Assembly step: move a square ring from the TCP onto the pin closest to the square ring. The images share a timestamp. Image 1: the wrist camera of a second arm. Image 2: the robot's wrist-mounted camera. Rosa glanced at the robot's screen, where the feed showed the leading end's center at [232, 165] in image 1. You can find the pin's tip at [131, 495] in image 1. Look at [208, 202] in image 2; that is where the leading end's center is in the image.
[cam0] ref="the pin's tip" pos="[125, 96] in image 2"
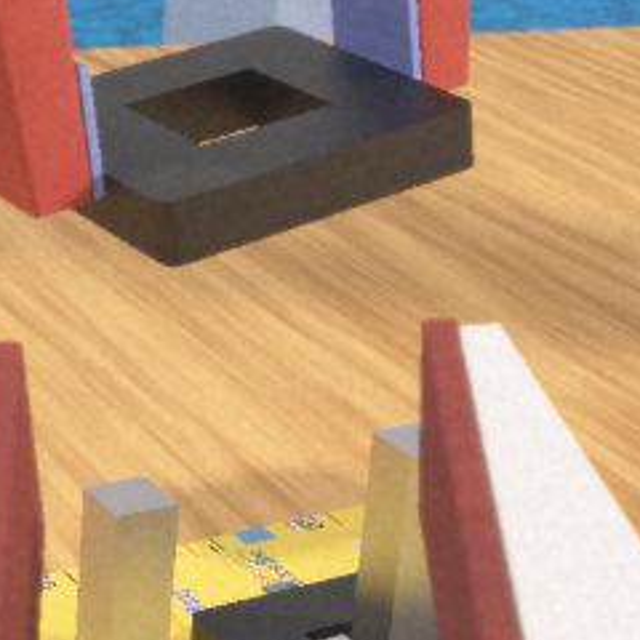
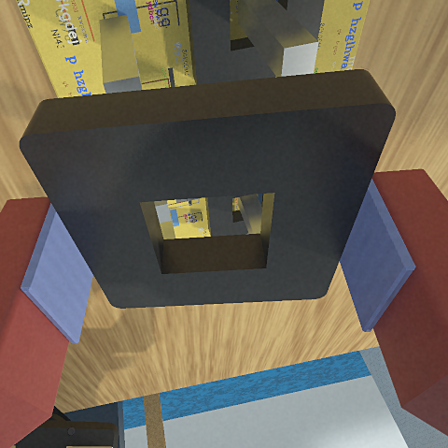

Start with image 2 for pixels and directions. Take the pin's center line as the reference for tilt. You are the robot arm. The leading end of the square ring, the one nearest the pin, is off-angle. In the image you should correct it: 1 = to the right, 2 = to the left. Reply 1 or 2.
2

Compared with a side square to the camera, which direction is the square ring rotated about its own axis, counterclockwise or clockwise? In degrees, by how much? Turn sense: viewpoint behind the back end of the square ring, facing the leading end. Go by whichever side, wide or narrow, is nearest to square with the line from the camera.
counterclockwise, 2°

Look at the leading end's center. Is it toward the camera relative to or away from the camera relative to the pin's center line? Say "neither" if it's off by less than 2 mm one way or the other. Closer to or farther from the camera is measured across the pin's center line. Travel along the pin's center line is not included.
neither

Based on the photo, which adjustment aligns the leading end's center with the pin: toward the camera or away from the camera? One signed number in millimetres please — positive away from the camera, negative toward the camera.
1
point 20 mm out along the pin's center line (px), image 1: [139, 361]
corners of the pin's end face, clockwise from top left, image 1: [83, 487], [144, 475], [179, 503], [117, 516]
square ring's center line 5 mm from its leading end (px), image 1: [229, 130]
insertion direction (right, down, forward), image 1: [-0.09, 0.93, 0.35]
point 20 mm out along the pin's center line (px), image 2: [131, 139]
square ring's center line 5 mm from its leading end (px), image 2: [209, 223]
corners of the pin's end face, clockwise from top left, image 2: [102, 83], [139, 76], [146, 108], [112, 115]
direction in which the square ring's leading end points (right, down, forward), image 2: [0.00, -0.76, 0.65]
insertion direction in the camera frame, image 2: [-0.19, -0.74, 0.64]
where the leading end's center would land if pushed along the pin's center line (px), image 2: [171, 84]
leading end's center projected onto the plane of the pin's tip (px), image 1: [208, 476]

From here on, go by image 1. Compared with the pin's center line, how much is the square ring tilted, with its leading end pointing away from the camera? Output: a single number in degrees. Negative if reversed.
5

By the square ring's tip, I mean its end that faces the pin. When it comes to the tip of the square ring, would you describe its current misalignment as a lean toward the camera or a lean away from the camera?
Away
